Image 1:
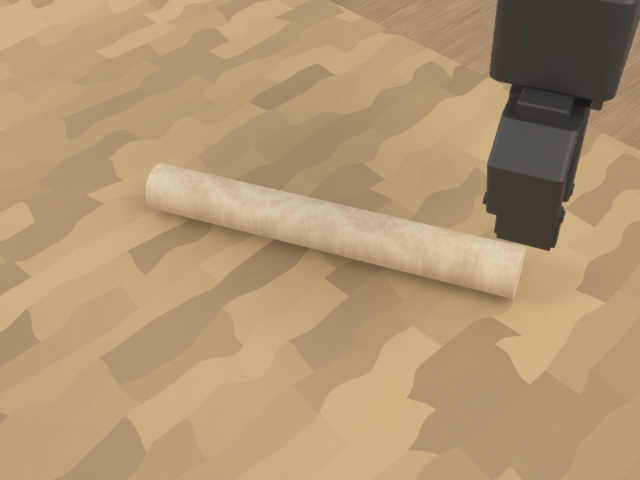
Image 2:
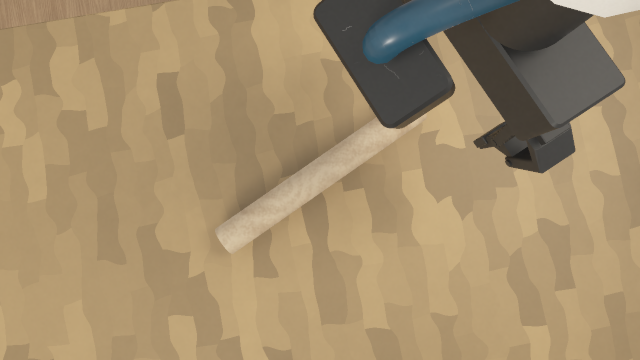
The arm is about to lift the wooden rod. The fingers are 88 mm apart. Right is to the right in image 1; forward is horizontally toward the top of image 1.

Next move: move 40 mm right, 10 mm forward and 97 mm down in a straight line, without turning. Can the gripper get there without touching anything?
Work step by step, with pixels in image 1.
Path of the gripper's tip: [552, 164] to [599, 297]
Height above the table: 86 mm to -11 mm
After 94 mm, a finger hits the table at [591, 216].
Answer: No.
